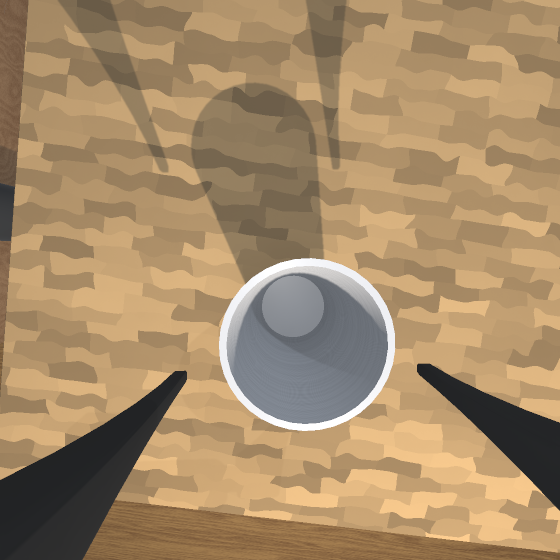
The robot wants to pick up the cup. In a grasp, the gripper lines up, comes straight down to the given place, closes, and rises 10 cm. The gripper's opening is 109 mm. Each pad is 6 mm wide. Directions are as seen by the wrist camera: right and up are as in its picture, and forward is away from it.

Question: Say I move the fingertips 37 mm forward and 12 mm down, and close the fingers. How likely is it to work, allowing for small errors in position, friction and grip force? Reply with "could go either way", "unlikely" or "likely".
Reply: could go either way

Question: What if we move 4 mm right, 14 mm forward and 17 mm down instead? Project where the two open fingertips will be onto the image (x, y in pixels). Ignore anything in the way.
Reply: (203, 399) and (412, 392)

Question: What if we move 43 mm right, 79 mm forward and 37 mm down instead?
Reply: (278, 391) and (426, 386)

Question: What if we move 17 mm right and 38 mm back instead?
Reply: (202, 409) and (514, 399)
